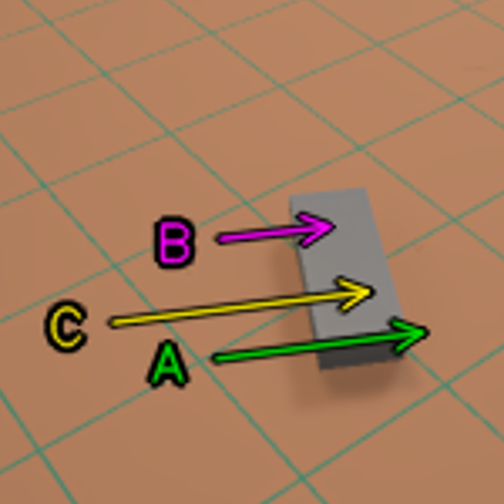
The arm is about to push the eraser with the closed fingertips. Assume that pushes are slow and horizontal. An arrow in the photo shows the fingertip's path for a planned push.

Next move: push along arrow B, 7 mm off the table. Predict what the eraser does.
It slides, and turns clockwise by about 40° (seen from above).
